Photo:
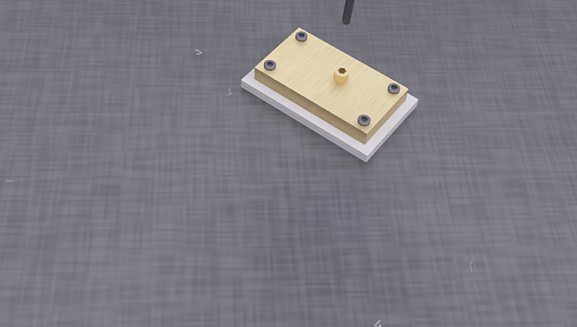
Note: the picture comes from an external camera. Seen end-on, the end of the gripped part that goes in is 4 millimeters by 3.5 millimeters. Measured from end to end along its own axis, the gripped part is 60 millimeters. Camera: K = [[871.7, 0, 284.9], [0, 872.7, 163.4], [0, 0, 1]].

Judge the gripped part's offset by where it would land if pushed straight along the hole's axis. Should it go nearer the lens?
Yes
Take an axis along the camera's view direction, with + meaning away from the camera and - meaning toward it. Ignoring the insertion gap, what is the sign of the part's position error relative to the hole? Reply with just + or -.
+
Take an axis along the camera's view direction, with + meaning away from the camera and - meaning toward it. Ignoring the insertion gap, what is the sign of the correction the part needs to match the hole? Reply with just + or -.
-
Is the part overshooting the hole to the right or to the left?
left
